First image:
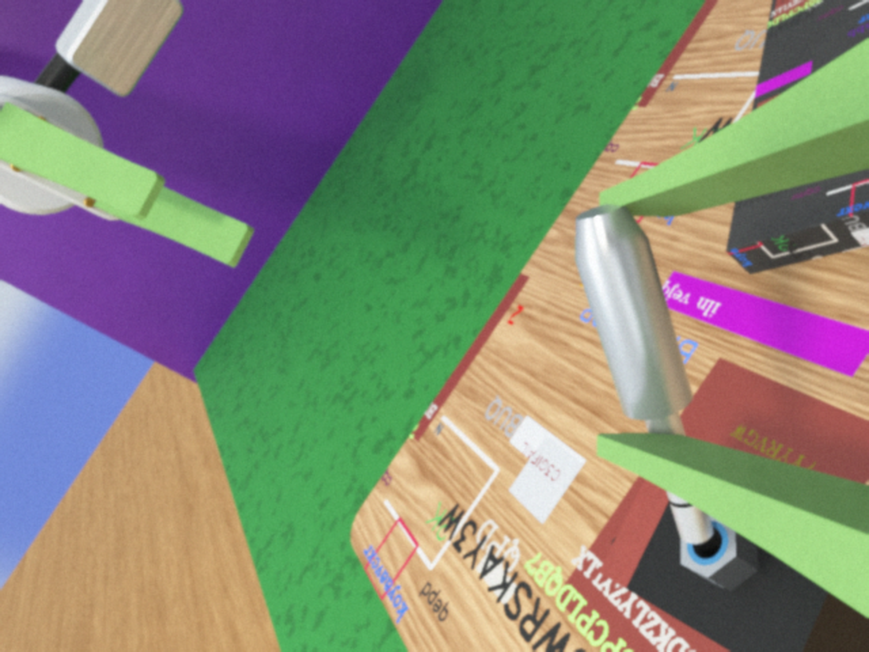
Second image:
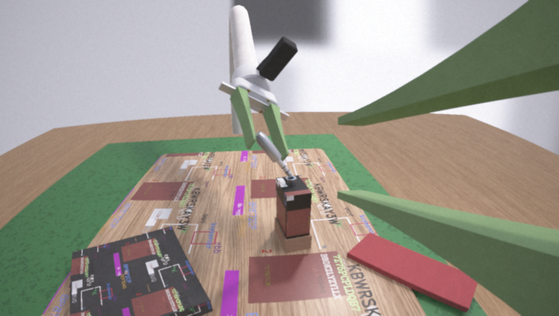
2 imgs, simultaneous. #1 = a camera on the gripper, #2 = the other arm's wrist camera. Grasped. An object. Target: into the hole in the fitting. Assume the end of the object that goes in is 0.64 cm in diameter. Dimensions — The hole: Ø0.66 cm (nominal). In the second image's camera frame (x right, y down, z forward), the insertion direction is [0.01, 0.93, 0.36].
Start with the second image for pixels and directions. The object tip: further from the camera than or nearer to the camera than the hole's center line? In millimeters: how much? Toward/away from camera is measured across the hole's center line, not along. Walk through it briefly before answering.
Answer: The second image: tip at (291, 176), hole at (290, 177)
The first image: tip at (697, 537), hole at (707, 542)
Let g be the gap along the axis, d the offset away from the second image's camera, and s the offset to the right in the second image
s ≈ 0.2 mm
In the second image it looks 2.0 mm out along the axis: 0.91 g + 0.42 d = 2.0
In the first image it looks 1.9 mm out along the axis: 0.62 g - 0.77 d + 0.14 s = 1.9
Solving: g = 2.4 mm, d = -0.5 mm
Final answer: 0.5 mm nearer
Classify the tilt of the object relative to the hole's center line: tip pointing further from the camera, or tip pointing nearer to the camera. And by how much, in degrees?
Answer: 13 degrees further
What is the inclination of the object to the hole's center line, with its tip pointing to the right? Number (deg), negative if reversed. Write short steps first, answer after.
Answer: Tip at (291, 176)
50 mm back along its center line: (266, 145)
If it were straight, that would be at (291, 135)
The difference has a component of 24.3 px to the left
At about 0.9 px/mm, that's 24.3 / 0.9 = 27.0 mm
Its tail end leans asin(27.0 / 50) = 33° that way, so its tip points to the right
Final answer: 33
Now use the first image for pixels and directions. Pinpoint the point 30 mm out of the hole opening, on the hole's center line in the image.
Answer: (610, 480)
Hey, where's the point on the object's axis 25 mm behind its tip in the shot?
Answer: (664, 425)
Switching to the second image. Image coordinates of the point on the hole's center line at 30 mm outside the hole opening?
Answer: (291, 154)
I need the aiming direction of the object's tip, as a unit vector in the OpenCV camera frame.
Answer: [0.55, 0.70, 0.45]
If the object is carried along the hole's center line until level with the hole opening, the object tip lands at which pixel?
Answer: (291, 178)
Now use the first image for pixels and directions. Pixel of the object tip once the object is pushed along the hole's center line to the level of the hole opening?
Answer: (705, 541)
